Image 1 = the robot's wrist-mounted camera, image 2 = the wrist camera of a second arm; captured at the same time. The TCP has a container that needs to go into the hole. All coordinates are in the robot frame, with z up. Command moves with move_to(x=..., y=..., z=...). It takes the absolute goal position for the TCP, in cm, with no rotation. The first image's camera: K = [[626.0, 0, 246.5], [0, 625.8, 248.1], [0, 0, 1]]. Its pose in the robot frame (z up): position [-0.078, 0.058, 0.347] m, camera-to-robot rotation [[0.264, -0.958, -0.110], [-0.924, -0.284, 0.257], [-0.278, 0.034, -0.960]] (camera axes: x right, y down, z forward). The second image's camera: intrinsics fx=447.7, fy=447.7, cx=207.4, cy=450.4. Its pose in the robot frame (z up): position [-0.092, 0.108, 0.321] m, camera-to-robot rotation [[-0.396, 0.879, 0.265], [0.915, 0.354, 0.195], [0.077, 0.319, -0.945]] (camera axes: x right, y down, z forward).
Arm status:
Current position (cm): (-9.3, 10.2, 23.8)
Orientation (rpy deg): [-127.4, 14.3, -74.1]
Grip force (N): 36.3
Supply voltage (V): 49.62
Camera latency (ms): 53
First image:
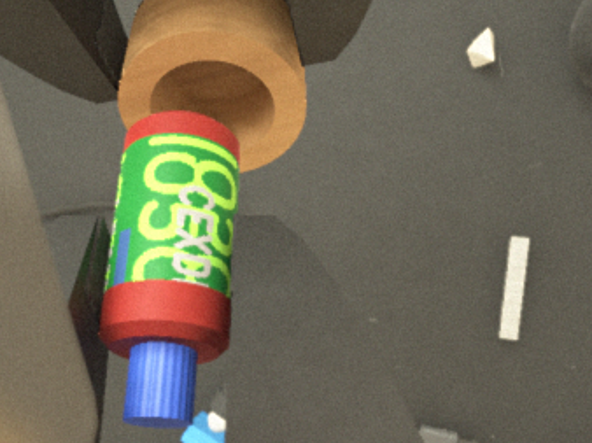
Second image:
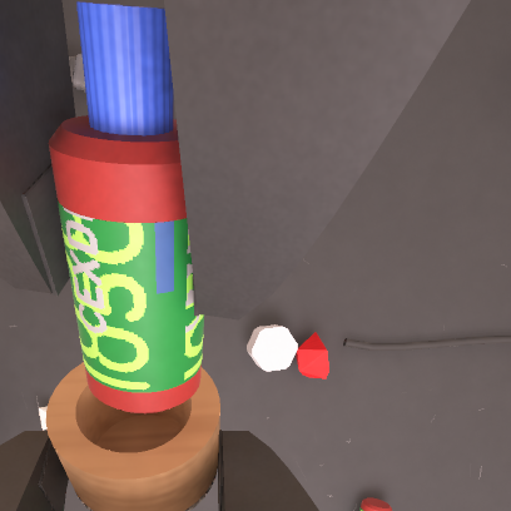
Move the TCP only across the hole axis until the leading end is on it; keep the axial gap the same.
move_to(x=-9.4, y=9.7, z=23.4)
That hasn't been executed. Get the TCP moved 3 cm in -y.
move_to(x=-9.3, y=7.2, z=23.8)
